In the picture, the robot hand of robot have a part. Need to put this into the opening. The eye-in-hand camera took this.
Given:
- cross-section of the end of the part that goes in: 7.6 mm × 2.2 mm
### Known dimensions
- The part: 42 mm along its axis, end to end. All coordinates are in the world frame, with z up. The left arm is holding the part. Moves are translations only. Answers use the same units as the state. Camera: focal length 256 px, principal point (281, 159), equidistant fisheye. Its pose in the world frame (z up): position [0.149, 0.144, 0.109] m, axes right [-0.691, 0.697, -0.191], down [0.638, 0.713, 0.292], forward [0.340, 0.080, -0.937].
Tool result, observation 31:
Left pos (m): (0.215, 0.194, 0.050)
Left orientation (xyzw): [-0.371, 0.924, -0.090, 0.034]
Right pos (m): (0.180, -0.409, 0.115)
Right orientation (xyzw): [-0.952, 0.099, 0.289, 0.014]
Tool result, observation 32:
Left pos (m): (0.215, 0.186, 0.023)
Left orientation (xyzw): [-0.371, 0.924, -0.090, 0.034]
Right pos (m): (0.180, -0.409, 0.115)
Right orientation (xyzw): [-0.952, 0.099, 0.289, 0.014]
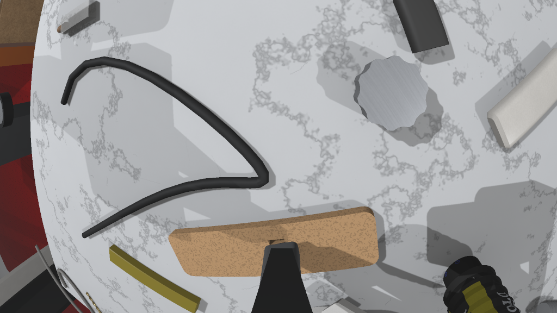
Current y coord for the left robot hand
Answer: 0.186 m
